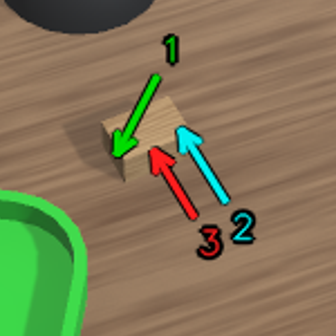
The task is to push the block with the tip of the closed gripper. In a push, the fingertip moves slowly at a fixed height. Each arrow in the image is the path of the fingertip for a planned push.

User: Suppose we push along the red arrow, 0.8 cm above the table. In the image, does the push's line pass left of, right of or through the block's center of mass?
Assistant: Through it

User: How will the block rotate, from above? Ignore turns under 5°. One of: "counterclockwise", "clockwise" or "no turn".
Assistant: no turn
